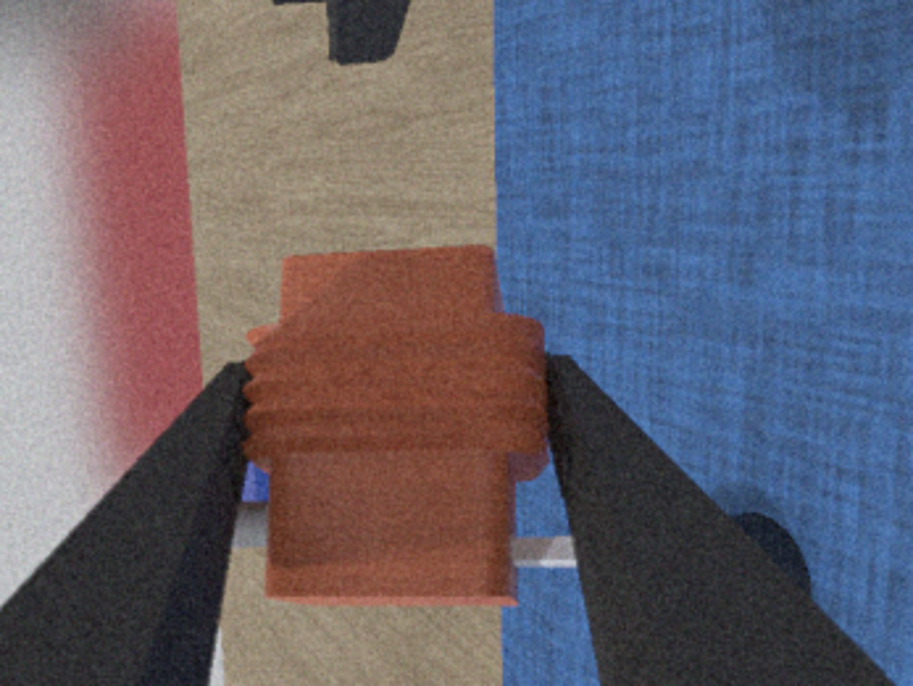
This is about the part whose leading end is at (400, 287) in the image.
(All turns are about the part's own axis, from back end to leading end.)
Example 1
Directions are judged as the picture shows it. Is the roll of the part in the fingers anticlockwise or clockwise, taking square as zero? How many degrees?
Anticlockwise, 9°
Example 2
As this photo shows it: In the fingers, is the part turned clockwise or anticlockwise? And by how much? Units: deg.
Anticlockwise, 9°
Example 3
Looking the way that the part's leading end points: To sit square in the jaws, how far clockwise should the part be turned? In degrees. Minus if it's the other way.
9
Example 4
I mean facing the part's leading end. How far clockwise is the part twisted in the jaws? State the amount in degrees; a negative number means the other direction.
9
